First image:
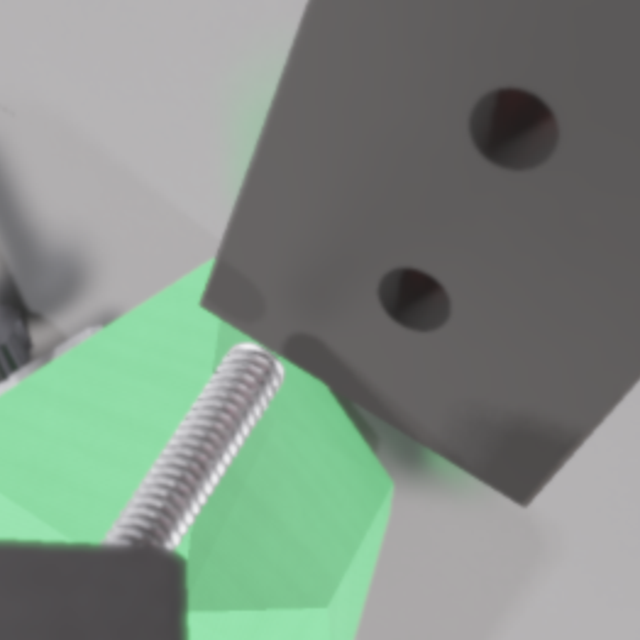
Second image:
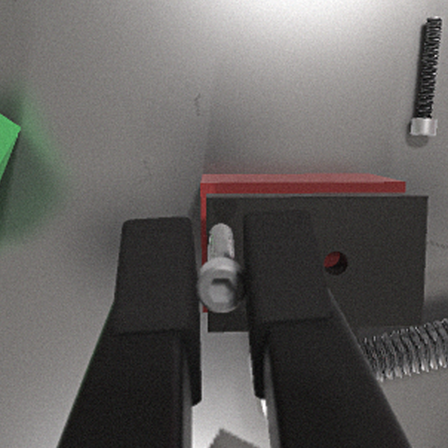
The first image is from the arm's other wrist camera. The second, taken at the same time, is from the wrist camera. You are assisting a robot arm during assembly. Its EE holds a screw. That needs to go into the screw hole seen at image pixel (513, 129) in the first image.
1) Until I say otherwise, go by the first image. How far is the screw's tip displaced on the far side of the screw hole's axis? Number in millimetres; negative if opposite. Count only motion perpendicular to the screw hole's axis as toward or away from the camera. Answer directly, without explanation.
21.4

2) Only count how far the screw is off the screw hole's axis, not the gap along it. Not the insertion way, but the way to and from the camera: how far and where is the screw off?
21.4 mm too far from the camera

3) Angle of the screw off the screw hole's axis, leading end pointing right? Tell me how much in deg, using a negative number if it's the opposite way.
-4.7

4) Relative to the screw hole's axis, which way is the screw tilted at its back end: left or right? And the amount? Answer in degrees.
Right, 4.7 deg

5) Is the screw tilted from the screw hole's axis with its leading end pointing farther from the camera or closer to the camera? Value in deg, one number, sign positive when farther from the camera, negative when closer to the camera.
-0.1

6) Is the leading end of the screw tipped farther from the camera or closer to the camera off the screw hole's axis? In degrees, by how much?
Closer, 0.1 deg

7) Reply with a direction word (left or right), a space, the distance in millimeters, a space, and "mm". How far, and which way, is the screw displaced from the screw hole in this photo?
left 2.9 mm
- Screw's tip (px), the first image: (257, 365)
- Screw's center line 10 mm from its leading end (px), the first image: (181, 480)
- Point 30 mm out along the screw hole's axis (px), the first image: (179, 557)
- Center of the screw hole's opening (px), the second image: (335, 263)
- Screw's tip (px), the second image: (221, 234)
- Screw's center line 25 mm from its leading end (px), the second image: (221, 281)
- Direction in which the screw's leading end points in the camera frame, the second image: [-0.08, -0.23, 0.97]
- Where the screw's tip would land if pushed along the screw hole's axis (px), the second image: (220, 231)
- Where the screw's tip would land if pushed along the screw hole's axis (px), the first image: (283, 332)

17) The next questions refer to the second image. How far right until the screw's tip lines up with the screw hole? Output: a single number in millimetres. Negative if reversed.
20.7

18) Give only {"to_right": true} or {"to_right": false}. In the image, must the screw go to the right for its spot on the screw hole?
{"to_right": true}
